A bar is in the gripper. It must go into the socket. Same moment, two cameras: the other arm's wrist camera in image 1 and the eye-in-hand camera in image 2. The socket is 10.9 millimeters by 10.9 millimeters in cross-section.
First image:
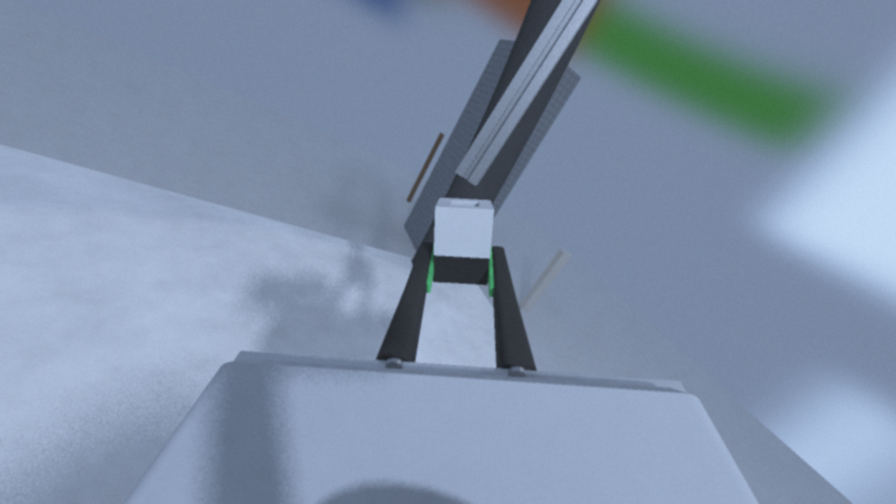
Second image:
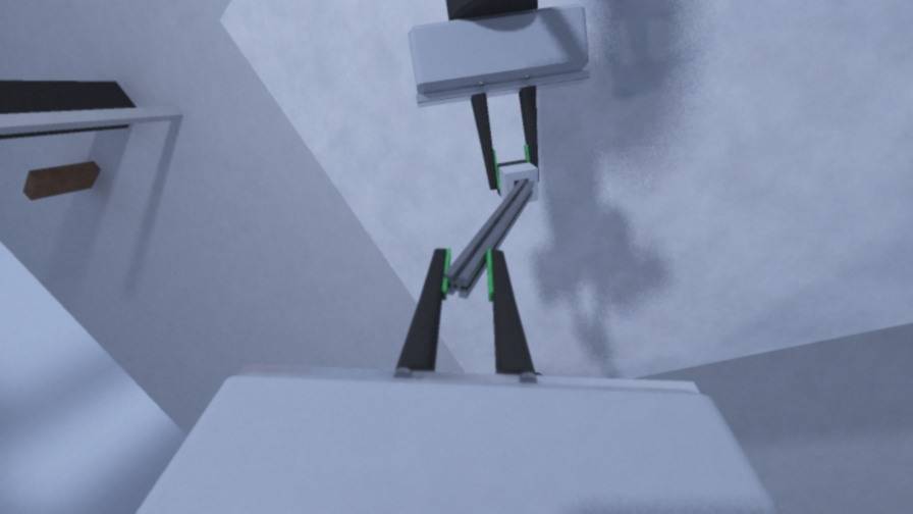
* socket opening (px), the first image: [464, 203]
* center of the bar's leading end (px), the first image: [466, 178]
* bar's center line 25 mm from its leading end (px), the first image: [500, 125]
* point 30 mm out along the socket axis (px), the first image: [469, 131]
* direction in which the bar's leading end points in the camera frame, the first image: [-0.54, 0.80, 0.27]
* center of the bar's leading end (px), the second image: [526, 187]
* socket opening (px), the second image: [522, 187]
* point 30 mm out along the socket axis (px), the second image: [535, 199]
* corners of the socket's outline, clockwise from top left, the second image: [514, 181], [529, 179], [529, 193], [515, 195]
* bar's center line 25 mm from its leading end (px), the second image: [517, 200]
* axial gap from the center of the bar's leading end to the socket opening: 10.9 mm
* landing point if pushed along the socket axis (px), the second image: [522, 183]
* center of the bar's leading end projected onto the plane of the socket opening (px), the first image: [465, 204]

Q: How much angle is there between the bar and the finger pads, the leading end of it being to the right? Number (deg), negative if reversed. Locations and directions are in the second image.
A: 20

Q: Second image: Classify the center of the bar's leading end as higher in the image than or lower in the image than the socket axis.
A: higher

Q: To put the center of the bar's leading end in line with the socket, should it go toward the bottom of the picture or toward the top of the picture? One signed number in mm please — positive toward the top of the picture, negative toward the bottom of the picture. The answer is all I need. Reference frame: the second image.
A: -3.0

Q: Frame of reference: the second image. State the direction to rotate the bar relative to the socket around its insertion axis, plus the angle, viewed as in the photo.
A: counterclockwise, 8°

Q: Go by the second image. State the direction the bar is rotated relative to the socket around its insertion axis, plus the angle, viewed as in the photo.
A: clockwise, 8°

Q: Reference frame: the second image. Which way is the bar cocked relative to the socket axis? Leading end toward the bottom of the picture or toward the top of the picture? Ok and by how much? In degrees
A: 4° up

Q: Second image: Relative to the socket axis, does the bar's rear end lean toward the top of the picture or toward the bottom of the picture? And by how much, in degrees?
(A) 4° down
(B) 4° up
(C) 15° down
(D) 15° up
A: A

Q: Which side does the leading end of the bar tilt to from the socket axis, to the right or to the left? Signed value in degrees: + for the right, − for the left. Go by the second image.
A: 30

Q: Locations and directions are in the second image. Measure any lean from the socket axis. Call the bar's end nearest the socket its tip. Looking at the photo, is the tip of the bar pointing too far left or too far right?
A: It's pointing too far right.
